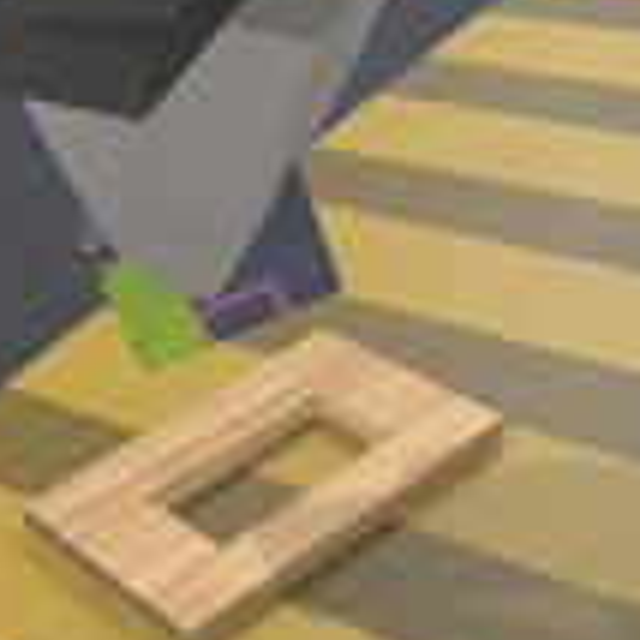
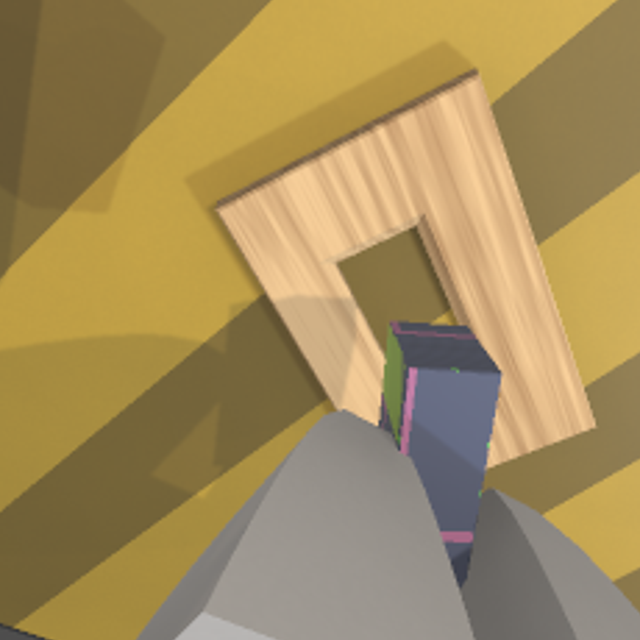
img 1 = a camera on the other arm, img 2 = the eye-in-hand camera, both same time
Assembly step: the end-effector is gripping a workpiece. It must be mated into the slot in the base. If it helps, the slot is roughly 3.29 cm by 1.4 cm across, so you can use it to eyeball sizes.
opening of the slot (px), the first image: [270, 467]
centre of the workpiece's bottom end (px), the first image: [238, 313]
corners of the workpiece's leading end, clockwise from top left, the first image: [139, 336], [327, 253], [344, 290], [148, 375]
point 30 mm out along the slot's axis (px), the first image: [250, 300]
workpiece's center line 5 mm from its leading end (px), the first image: [226, 284]
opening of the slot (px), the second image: [416, 334]
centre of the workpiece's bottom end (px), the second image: [415, 428]
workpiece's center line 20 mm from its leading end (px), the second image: [437, 491]
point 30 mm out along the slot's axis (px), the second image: [436, 441]
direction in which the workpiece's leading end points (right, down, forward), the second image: [-0.07, -0.47, 0.88]
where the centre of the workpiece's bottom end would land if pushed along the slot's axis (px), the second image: [398, 321]
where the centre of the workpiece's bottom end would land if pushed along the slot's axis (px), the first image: [261, 482]
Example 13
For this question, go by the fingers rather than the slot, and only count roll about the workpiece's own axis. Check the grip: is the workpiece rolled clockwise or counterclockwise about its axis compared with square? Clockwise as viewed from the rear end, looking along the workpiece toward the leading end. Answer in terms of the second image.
counterclockwise
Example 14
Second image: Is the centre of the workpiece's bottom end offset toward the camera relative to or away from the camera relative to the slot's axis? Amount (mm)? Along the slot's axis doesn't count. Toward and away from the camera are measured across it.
toward, 3 mm
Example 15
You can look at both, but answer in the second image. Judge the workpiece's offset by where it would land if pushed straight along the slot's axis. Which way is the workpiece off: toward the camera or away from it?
Toward the camera, 3 mm.
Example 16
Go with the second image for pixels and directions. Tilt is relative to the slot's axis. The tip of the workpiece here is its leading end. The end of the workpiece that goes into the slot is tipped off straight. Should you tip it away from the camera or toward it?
toward
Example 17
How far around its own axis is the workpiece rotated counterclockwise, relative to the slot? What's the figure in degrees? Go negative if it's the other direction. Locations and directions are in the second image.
-31
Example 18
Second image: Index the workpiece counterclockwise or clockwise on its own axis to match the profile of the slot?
counterclockwise
